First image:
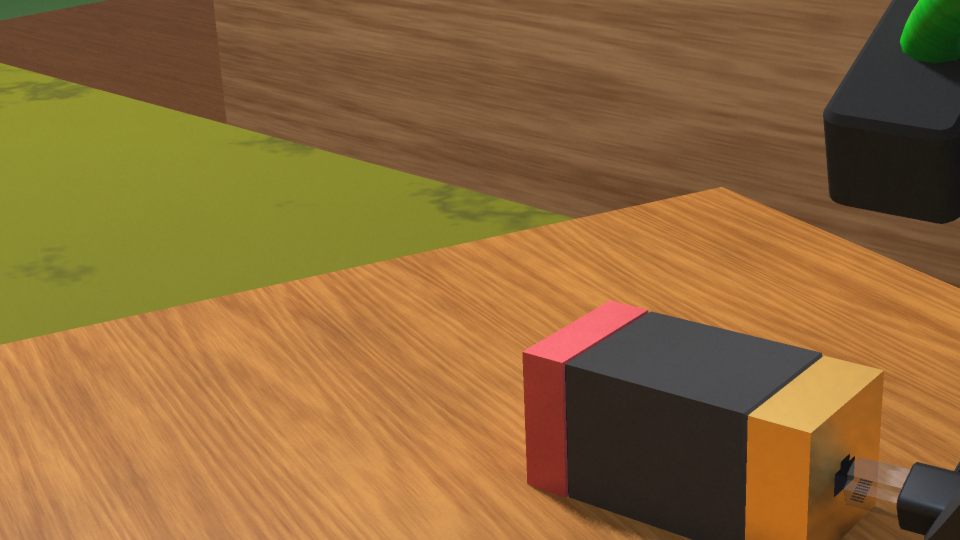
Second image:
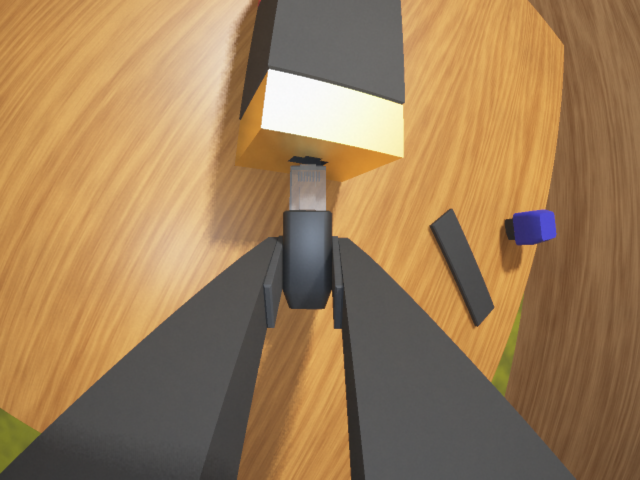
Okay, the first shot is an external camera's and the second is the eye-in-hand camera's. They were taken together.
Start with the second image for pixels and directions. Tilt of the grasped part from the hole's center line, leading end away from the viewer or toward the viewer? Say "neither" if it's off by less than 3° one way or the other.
neither
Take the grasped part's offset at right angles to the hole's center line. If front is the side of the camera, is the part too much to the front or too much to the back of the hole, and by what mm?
Too much to the back, 1.1 mm.
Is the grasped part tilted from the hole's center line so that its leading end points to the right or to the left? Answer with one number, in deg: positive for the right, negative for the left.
-3
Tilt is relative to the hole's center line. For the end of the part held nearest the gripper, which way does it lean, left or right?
right
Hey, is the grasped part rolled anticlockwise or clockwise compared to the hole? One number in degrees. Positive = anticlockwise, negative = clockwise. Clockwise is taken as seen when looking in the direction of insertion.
23
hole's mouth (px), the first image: x=844, y=476
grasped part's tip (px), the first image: x=852, y=480
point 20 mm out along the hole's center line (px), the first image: x=916, y=497
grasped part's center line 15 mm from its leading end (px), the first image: x=907, y=494
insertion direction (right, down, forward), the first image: [-0.79, -0.19, 0.59]
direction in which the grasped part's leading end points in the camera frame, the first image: [-0.82, -0.17, 0.54]
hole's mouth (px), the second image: x=307, y=161
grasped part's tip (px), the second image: x=308, y=167
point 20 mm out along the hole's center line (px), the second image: x=303, y=221
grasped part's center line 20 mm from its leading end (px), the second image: x=307, y=227
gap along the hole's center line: 1.9 mm
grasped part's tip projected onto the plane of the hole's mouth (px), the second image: x=308, y=162
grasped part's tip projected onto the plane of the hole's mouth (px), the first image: x=845, y=478
